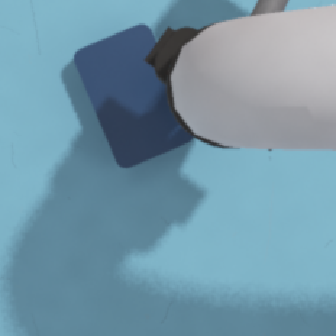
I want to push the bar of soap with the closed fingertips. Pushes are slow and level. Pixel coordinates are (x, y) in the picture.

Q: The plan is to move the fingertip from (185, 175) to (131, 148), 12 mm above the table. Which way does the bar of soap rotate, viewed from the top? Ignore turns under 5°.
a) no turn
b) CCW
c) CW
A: c
